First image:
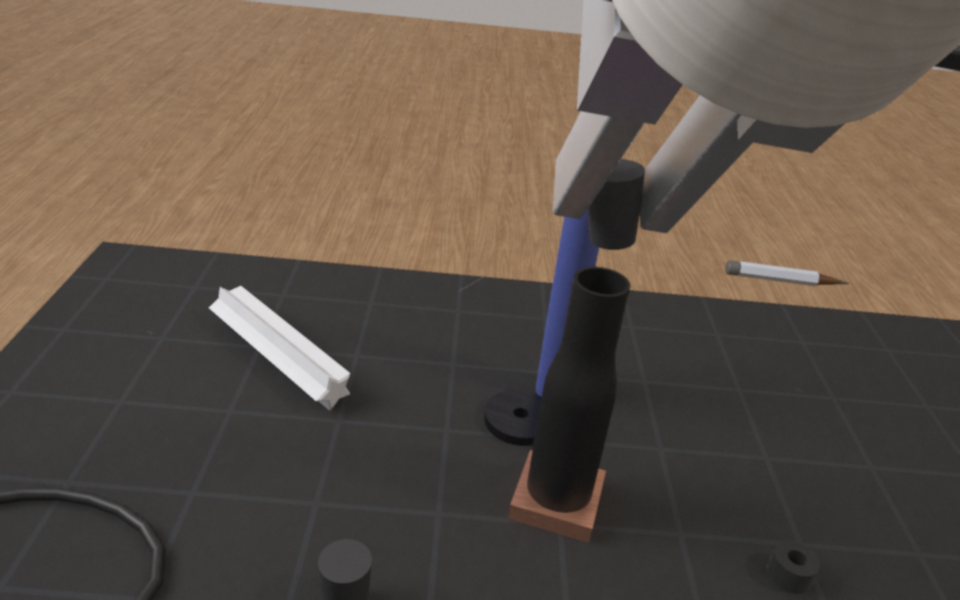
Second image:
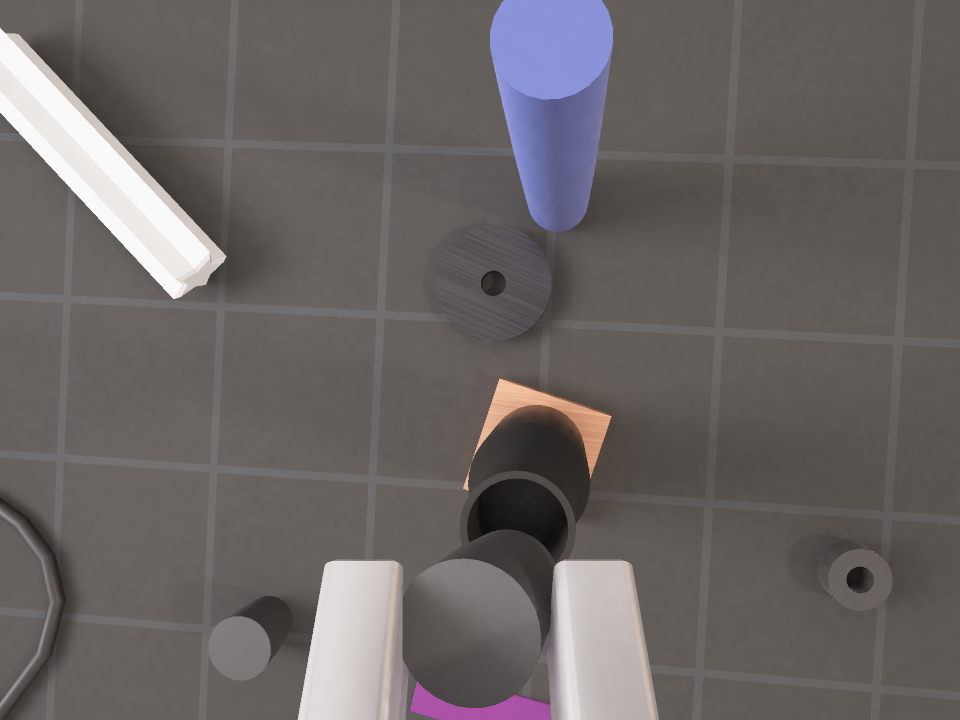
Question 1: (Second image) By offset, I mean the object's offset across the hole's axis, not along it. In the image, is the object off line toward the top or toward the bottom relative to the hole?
Toward the bottom
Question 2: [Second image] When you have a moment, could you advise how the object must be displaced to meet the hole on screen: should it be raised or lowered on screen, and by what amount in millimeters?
Raised, 3.9 mm
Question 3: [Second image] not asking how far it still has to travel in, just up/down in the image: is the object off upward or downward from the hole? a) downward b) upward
a
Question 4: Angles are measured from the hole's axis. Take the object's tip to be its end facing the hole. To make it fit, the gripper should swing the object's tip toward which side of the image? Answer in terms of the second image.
Left
